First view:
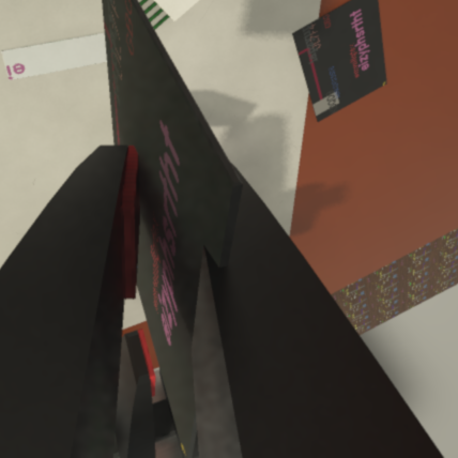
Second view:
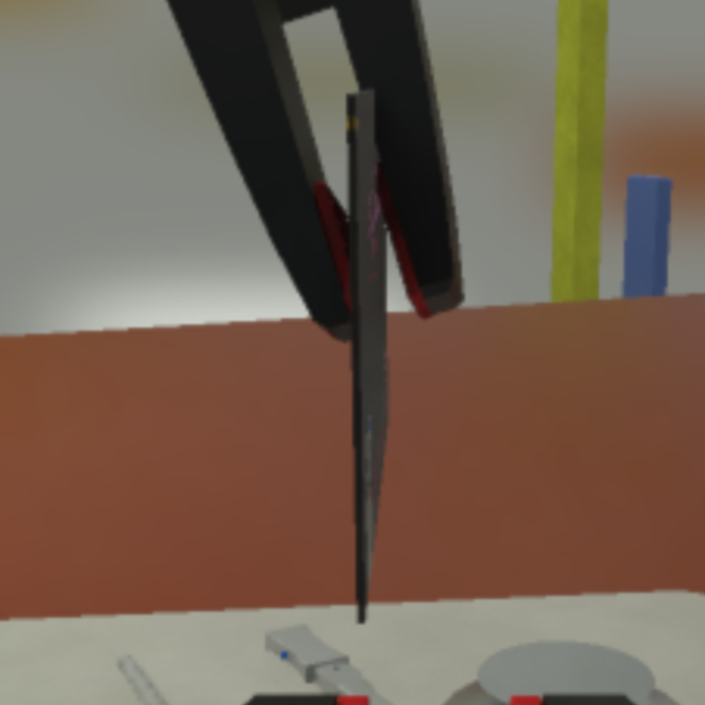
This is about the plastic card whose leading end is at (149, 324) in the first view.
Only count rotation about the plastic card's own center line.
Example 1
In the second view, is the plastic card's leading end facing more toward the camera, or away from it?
Toward

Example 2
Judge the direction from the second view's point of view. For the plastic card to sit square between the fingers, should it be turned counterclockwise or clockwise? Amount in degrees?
17 deg counterclockwise
